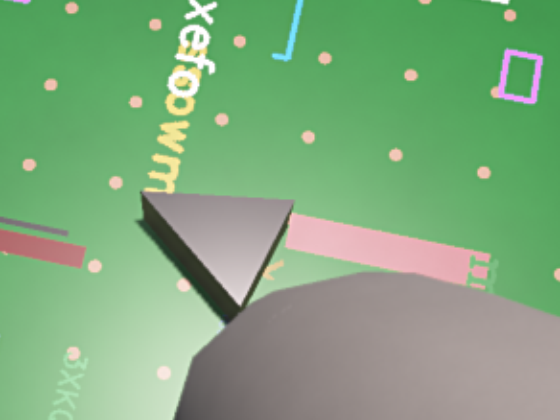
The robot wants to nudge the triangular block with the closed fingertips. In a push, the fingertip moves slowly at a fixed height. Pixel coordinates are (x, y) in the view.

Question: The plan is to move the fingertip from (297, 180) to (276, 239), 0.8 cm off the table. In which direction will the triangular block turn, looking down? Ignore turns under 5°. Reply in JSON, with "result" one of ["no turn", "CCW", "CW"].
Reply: {"result": "CW"}
